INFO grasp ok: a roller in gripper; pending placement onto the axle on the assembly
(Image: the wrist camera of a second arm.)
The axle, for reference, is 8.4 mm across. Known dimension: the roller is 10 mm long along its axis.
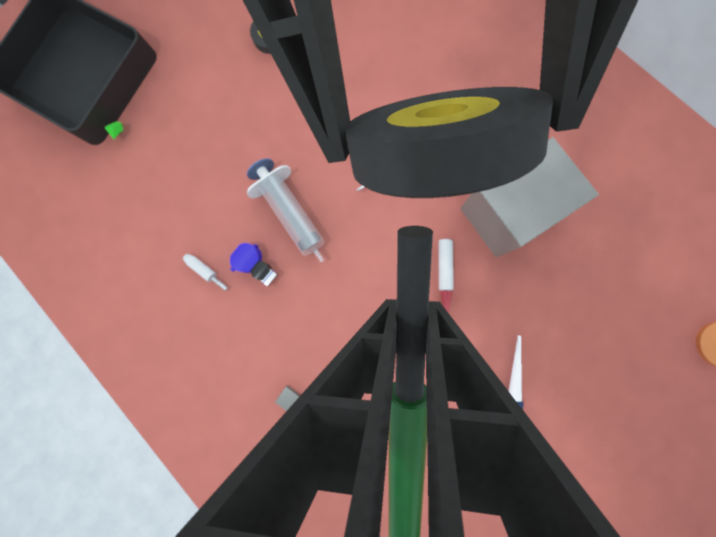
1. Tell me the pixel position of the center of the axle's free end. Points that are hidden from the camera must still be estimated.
(415, 231)
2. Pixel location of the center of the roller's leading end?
(443, 160)
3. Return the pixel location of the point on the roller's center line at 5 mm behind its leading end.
(442, 135)
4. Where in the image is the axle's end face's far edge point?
(415, 225)
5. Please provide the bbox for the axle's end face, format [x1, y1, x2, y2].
[397, 225, 433, 237]
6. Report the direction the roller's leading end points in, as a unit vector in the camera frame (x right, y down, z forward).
[0.18, 0.81, 0.56]
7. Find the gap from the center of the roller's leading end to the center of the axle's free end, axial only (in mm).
17.0
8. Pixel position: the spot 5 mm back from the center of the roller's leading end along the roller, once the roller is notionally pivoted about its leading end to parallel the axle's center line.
(444, 134)
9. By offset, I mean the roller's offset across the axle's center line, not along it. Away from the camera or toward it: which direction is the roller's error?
Toward the camera.
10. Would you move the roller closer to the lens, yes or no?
No
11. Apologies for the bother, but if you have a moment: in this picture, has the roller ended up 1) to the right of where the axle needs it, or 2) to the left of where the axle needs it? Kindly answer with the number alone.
1
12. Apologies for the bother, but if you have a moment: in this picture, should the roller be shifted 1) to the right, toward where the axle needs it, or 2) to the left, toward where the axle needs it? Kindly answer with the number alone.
2
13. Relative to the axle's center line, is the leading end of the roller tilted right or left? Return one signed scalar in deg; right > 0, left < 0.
6.4
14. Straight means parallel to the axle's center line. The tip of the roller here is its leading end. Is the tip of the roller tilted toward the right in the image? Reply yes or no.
yes
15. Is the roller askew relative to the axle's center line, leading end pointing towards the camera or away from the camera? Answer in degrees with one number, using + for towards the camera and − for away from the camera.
-9.9
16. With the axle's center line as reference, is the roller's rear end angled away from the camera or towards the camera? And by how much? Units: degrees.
9.9 degrees towards
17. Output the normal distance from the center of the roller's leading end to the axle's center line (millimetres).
6.8
